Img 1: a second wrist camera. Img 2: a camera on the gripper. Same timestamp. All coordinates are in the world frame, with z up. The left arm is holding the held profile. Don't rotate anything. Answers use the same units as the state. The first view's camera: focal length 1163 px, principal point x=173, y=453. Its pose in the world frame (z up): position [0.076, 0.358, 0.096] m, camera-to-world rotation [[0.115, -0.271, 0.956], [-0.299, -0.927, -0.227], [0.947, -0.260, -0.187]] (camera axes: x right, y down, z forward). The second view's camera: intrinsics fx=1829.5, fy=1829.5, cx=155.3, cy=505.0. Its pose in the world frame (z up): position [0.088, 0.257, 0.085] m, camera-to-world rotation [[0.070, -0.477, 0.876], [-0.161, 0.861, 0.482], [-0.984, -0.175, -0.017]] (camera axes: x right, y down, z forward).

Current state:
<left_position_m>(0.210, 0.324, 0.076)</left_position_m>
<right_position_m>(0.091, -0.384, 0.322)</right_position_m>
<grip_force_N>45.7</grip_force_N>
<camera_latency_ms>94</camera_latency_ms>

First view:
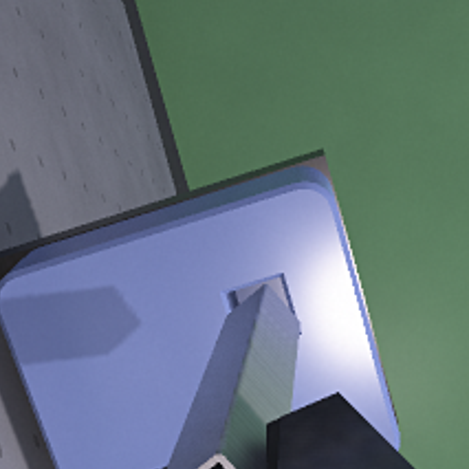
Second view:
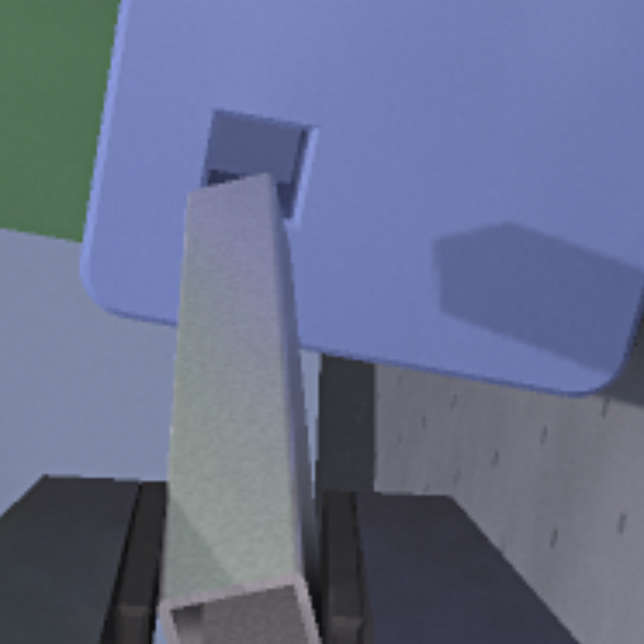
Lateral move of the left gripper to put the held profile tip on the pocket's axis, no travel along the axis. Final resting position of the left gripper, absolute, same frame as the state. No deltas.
(0.210, 0.322, 0.074)
